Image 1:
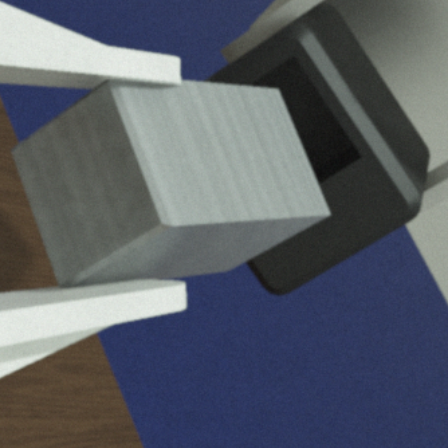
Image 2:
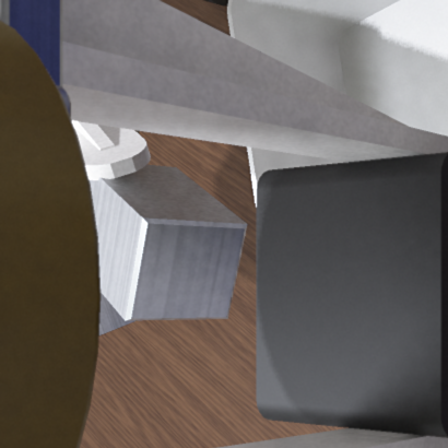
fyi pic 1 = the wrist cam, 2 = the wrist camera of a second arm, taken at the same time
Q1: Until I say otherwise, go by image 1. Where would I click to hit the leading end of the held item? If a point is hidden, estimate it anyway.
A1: (255, 181)

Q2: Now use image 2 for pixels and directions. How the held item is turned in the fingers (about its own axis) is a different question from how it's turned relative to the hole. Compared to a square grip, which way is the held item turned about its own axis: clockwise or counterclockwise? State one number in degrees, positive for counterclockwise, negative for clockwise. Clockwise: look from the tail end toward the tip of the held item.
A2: +24.8

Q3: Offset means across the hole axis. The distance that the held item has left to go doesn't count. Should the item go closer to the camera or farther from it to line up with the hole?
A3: Farther

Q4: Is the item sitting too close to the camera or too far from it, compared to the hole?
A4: Too close

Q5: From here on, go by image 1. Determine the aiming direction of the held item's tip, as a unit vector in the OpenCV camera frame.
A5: [0.58, -0.04, 0.81]

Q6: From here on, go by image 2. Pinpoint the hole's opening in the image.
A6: (314, 266)

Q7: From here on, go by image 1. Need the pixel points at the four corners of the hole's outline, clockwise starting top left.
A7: (196, 121), (294, 55), (362, 157), (263, 218)

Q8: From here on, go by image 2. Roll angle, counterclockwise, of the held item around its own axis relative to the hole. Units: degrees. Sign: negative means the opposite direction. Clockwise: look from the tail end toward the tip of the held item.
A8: -2.9

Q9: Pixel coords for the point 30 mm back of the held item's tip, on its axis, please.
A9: (135, 221)

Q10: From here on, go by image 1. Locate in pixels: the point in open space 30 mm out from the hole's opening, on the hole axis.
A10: (247, 179)

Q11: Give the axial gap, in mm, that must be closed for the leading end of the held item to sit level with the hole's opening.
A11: 32.8 mm

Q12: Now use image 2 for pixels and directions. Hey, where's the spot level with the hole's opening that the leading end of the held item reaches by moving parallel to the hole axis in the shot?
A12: (307, 270)

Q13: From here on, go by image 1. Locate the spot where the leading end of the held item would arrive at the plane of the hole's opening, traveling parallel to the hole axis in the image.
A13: (288, 137)

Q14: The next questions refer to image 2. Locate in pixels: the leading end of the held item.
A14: (189, 272)

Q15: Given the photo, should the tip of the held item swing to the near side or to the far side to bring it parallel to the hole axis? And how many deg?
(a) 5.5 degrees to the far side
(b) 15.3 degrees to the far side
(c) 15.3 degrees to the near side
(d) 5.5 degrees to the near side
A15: b

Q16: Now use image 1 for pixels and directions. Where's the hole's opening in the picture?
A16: (278, 138)

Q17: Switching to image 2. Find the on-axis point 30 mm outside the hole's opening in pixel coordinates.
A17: (205, 268)

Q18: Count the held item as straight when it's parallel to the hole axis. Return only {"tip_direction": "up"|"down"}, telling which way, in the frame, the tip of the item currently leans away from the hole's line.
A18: {"tip_direction": "down"}

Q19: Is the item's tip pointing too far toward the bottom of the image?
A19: Yes

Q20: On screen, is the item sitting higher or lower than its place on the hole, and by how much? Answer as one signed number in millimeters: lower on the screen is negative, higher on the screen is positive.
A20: -0.7 mm
